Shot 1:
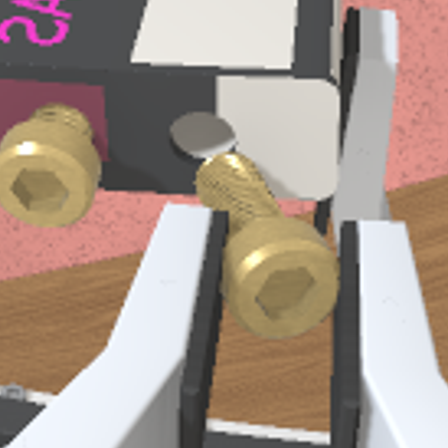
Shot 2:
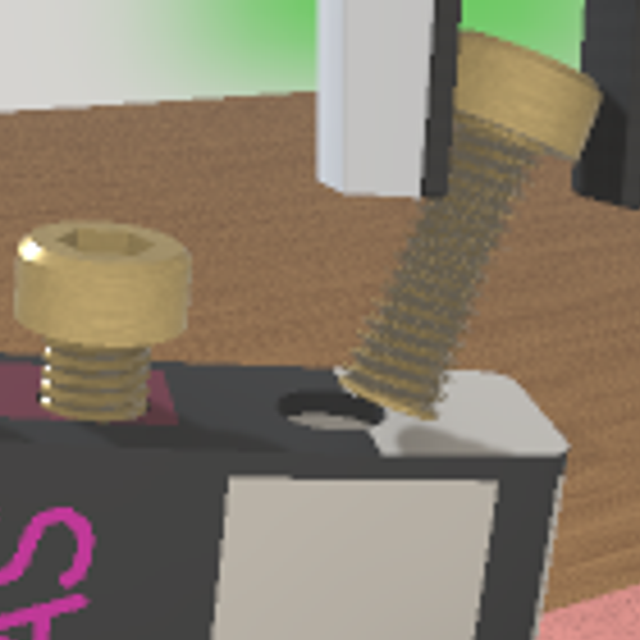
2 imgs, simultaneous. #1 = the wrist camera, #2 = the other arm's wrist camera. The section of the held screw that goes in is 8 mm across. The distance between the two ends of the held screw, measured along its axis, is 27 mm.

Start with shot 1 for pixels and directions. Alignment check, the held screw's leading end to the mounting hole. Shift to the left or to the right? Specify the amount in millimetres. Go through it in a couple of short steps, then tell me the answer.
Tip at [225, 179], mounting hole at [202, 140]
Gap along the axis ≈ 2.2 mm
Pushed straight in, it lands at [227, 168]
Its miss has a component of 29.3 px to the right
Scale that way ≈ 8.25 px/mm
Offset = 29.3 / 8.25 = 3.6 mm
Answer: 3.6 mm left

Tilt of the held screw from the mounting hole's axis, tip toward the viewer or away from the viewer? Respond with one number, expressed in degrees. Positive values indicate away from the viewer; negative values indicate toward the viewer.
13

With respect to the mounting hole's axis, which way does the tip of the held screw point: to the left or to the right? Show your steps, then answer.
Tip at [225, 179]
20 mm back along its center line: [270, 261]
If it were straight, that would be at [209, 288]
The difference has a component of 55.2 px to the right
At about 9.3 px/mm, that's 55.2 / 9.3 = 5.9 mm
Its rear end leans asin(5.9 / 20) = 17° that way, so its tip points to the left
Answer: Left

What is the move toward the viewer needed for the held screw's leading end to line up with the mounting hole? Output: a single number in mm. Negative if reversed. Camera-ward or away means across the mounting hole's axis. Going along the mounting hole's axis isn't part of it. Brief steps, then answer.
Shot 1: tip at [225, 179], mounting hole at [202, 140]
Shot 2: tip at [385, 402], mounting hole at [331, 409]
Let g be the gap along the axis, d the offset away from shot 1's camera, and s the offset to the right in shot 1
s ≈ 3.6 mm
In shot 1 it looks 4.2 mm out along the axis: 0.59 g + 0.8 d - 0.01 s = 4.2
In shot 2 it looks 1.0 mm out along the axis: 0.94 g - 0.34 d + 0.03 s = 1.0
Solving: g = 2.3 mm, d = 3.6 mm
Answer: 3.6
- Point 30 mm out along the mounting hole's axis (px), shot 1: [172, 307]
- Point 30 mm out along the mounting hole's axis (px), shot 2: [374, 8]
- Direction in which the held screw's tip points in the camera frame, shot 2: [-0.38, 0.92, -0.12]
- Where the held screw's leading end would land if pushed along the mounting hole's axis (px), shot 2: [382, 430]

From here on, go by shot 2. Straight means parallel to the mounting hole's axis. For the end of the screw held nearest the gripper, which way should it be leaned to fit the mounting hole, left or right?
left

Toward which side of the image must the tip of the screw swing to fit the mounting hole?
Right
